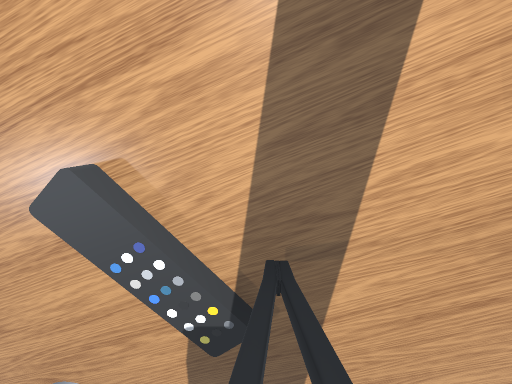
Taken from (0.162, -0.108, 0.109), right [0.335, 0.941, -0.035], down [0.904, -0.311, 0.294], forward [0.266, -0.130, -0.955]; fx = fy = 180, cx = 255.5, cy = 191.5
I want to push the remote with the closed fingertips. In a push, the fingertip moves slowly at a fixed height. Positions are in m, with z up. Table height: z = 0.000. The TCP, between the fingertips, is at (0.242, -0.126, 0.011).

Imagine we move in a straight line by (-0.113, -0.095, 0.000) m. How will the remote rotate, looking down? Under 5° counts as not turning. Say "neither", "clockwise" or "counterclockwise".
neither
